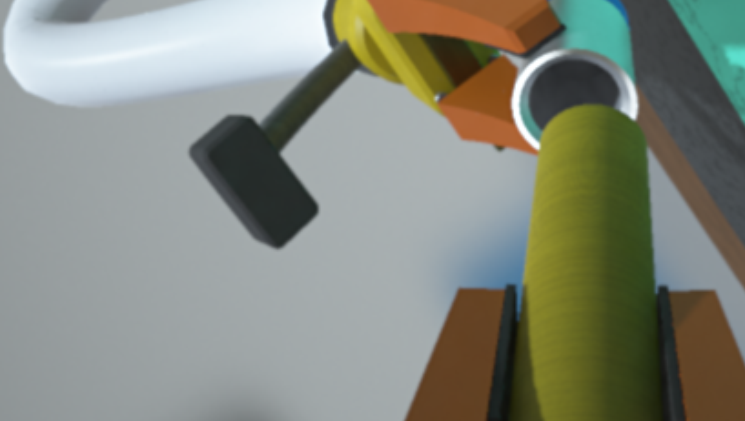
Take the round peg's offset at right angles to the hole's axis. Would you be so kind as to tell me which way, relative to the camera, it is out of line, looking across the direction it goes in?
Toward the camera

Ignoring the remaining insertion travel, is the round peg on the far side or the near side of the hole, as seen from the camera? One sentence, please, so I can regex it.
It is on the near side.

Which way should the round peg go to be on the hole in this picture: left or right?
left

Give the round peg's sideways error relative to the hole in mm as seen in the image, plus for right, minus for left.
+4 mm

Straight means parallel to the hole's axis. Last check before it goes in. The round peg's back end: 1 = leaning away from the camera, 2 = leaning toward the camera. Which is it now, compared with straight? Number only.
1

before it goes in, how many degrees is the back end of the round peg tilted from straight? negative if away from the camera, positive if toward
-7°
